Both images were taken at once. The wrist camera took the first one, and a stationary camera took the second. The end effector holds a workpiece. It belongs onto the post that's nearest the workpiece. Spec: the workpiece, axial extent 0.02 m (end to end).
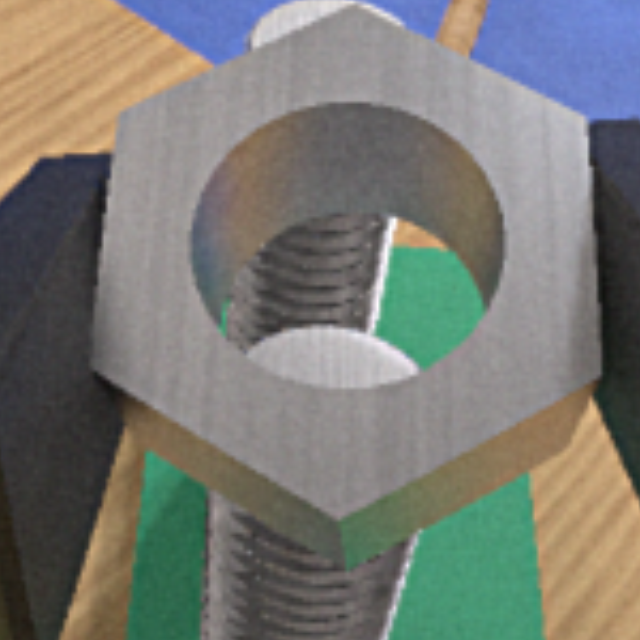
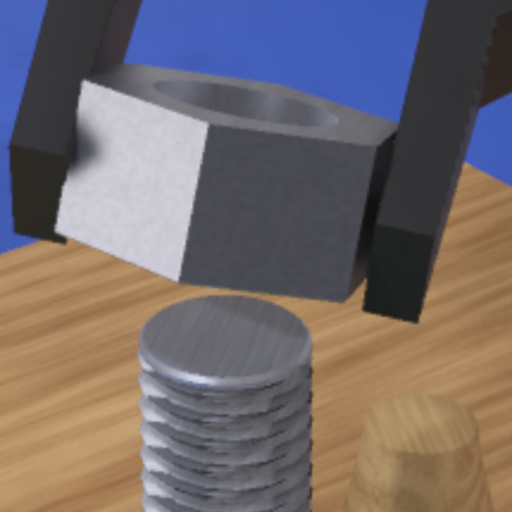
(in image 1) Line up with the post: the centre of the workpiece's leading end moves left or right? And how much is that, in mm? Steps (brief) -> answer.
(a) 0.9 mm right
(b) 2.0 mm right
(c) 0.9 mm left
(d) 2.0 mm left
Lower end at (353, 332), post at (329, 412)
Gap along the axis ≈ 12.4 mm
Pushed straight on, it lands at (339, 410)
Its miss has a component of 9.1 px right
Scale that way ≈ 10.17 px/mm
Offset = 9.1 / 10.17 = 0.9 mm
=> c

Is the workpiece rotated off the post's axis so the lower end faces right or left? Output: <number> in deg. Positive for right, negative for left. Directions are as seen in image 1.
5

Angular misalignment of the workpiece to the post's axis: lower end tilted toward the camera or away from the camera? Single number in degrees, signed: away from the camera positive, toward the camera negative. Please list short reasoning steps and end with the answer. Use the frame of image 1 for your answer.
Lower end at (353, 332)
20 mm back along its center line: (347, 240)
If it were straight, that would be at (380, 176)
The difference has a component of 58.2 px toward the camera
At about 8.98 px/mm, that's 58.2 / 8.98 = 6.5 mm
Its top leans asin(6.5 / 20) = 19° that way, so its lower end points away from the camera
=> 19
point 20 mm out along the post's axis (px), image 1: (352, 279)
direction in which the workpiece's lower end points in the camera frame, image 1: [0.02, 0.50, 0.87]
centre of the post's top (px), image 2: (224, 335)
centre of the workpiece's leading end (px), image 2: (216, 253)
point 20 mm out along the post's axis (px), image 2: (223, 201)
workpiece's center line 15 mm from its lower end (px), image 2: (237, 142)
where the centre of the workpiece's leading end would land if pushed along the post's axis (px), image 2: (217, 335)
